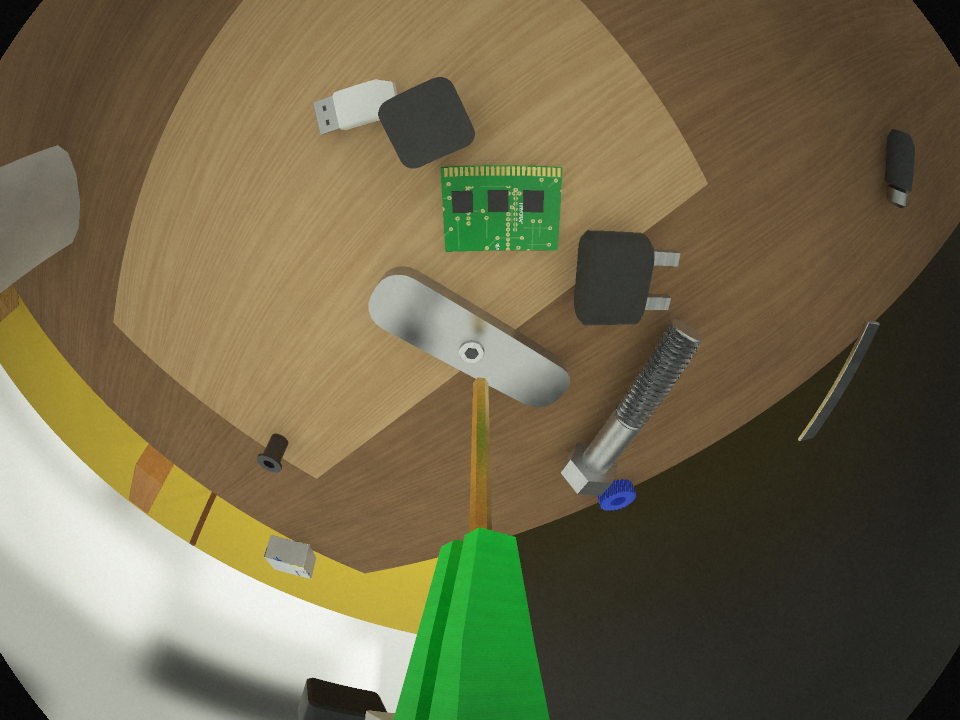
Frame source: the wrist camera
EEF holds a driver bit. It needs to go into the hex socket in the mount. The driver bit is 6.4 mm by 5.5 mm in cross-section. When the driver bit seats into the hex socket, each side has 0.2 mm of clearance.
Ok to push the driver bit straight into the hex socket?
No. Swing the driver bit's tail end 2° to the far side, pivoting on its tip. Move the driver bit 3.8 mm left and 2.3 mm to the near side. Then guide it straight in.
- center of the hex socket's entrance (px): (471, 353)
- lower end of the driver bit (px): (480, 382)
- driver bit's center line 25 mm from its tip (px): (480, 424)
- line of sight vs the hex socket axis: 35°
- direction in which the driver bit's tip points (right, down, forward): [0.01, -0.55, 0.83]
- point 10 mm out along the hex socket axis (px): (471, 366)
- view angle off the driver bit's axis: 38°
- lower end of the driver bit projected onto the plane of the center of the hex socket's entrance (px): (479, 357)
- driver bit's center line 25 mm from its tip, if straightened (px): (482, 426)
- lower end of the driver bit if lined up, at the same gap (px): (471, 378)
